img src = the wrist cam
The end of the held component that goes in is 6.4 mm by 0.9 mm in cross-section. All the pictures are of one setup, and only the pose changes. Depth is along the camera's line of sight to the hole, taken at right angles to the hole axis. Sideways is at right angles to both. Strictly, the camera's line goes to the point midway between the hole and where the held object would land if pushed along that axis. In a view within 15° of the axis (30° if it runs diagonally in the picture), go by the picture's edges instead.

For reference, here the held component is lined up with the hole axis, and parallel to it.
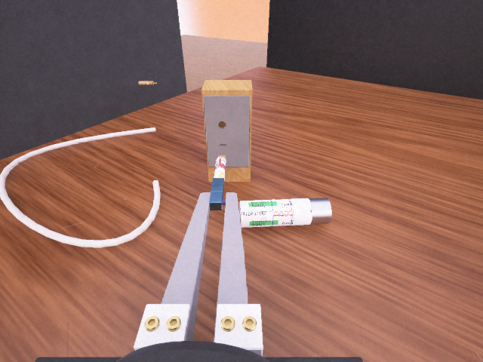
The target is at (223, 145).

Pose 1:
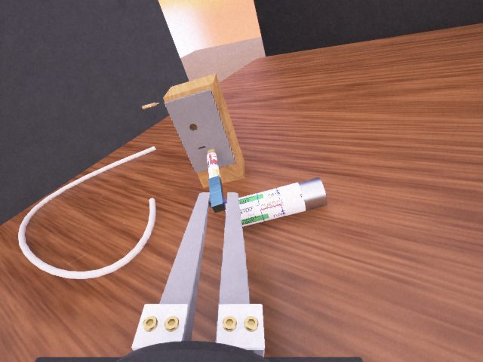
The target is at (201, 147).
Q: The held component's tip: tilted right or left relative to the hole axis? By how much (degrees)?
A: 11 deg left
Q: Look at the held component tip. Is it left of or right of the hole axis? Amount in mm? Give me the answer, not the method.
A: 8 mm right
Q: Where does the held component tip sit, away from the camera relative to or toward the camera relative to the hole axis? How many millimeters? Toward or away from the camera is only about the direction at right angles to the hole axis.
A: 4 mm toward
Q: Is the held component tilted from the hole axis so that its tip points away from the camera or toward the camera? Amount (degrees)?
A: 4 deg toward
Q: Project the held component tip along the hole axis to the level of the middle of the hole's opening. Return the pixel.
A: (211, 145)
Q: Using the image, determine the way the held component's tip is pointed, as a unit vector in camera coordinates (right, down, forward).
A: [-0.16, -0.65, 0.74]
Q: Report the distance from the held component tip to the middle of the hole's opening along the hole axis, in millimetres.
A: 8

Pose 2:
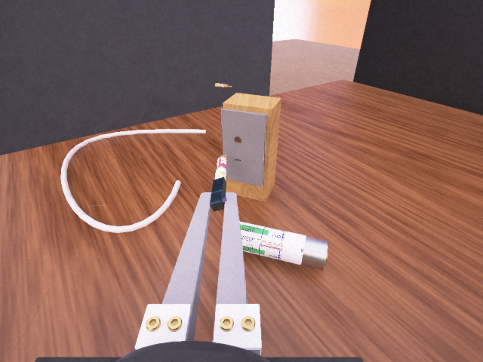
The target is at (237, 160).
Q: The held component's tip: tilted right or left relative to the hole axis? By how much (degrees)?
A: 17 deg left
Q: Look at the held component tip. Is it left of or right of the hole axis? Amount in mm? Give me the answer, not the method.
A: 12 mm left
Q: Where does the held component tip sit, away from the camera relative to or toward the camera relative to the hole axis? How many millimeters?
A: 2 mm toward
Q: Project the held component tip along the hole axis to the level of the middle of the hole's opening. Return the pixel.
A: (228, 149)
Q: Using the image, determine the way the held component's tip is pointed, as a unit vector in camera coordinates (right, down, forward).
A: [0.00, -0.57, 0.82]
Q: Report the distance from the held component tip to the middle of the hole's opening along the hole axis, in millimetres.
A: 11
